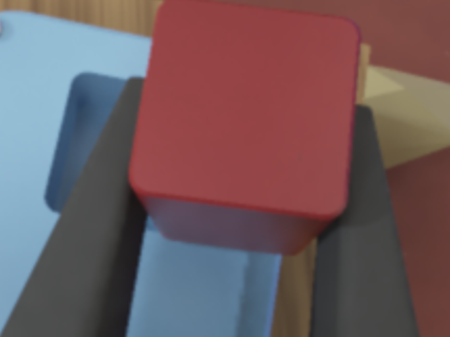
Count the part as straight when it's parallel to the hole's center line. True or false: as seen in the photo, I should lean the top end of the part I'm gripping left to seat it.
False
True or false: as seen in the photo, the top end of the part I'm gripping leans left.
True
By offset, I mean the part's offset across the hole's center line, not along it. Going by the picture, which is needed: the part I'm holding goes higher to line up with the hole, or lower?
higher
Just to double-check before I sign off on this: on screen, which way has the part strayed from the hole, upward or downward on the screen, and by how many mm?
Downward, 4.7 mm
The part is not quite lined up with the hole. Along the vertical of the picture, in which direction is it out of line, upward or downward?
Downward
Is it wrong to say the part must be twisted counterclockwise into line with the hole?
Yes
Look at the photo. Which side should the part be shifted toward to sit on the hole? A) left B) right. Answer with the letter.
A
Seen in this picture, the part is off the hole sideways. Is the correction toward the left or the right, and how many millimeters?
Toward the left, 19.8 mm
